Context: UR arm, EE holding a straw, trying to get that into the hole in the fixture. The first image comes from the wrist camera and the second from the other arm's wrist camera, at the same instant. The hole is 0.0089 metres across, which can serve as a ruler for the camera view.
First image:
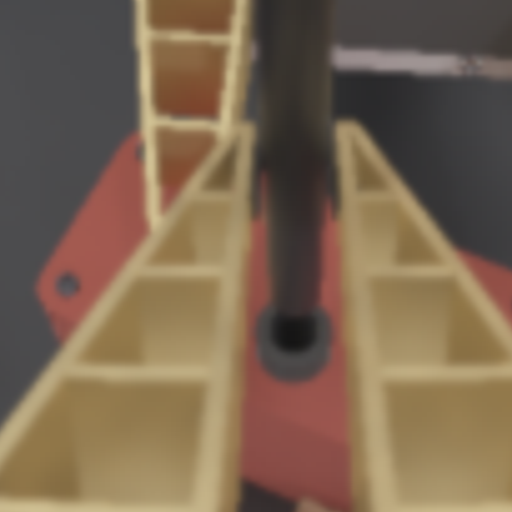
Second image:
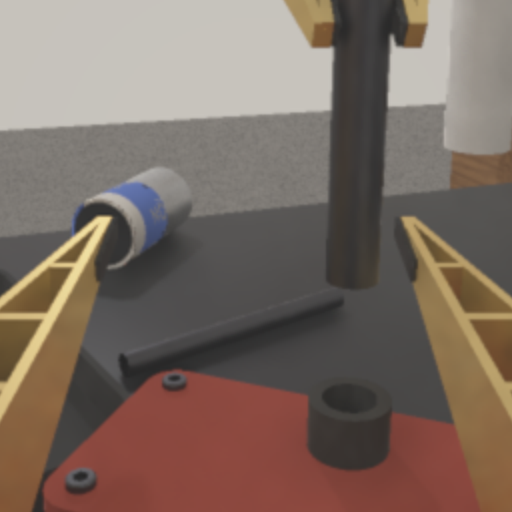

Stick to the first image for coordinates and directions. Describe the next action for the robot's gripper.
Shift the straw 1.6 mm further from the camera. Then slide it straight in.
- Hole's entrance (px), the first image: (293, 329)
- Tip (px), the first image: (295, 291)
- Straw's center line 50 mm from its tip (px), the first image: (295, 113)
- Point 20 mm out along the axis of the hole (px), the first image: (293, 280)
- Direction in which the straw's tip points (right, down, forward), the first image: [0.00, 0.57, 0.82]
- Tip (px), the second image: (351, 279)
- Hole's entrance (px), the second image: (349, 397)
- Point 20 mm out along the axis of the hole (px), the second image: (355, 279)
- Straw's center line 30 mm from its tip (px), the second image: (360, 84)
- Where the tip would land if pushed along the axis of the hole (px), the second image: (346, 392)
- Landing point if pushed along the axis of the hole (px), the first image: (294, 338)
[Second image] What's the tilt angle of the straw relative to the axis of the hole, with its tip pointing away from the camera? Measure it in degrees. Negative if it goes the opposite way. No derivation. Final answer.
0
